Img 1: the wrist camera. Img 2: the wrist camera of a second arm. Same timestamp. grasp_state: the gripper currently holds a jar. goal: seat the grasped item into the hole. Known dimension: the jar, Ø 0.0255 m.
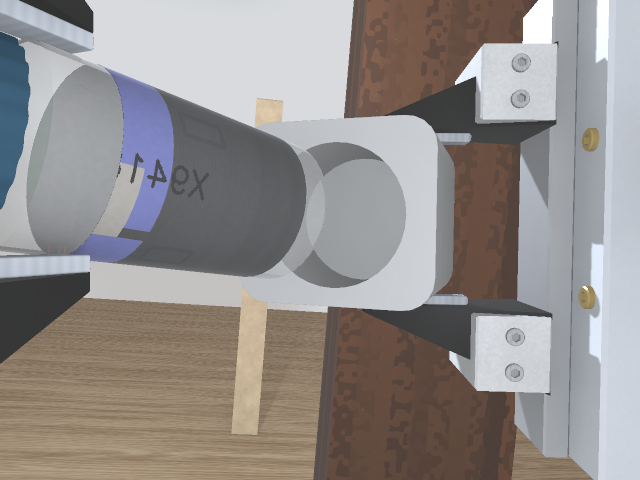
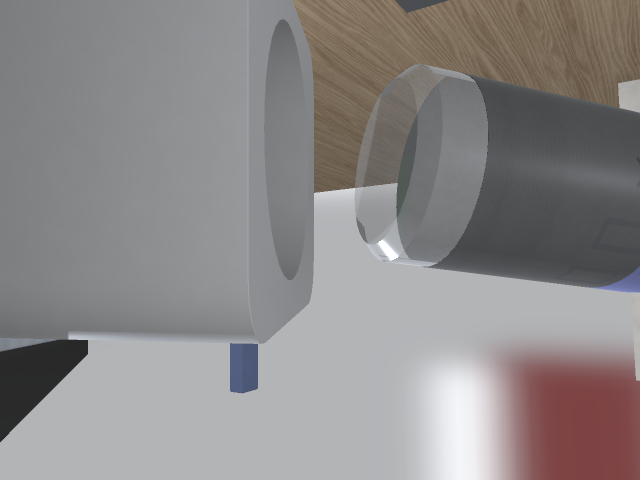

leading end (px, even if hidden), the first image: [280, 212]
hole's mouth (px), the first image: [333, 215]
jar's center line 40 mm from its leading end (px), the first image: [70, 159]
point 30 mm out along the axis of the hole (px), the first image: [272, 206]
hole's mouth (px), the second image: [291, 154]
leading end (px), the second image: [381, 162]
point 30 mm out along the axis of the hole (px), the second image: [555, 149]
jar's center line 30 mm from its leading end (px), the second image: [577, 196]
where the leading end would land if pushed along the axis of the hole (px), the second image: [300, 163]
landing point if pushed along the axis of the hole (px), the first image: [300, 214]
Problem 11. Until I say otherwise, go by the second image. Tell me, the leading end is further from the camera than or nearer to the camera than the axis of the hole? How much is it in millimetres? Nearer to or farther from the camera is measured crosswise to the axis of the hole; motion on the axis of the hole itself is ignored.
further, 7.0 mm
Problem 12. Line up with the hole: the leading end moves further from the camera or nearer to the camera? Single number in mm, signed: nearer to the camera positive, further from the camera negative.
7.0
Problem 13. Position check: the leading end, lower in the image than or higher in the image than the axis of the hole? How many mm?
lower, 1.1 mm
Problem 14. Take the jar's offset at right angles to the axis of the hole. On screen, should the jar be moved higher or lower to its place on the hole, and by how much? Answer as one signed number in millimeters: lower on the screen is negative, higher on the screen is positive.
+1.1 mm
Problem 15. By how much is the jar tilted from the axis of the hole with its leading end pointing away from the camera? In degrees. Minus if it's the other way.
-19
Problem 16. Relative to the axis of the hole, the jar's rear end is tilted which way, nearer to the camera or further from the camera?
further
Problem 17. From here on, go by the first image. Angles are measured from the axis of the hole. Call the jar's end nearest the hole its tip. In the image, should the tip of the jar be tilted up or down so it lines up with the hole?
up
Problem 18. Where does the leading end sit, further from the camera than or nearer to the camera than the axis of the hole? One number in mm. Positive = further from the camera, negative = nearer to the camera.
7.0
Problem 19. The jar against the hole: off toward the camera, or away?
away
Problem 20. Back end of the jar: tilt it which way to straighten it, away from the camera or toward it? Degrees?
Toward the camera, 21°
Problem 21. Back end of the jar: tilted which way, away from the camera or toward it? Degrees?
Away from the camera, 21°
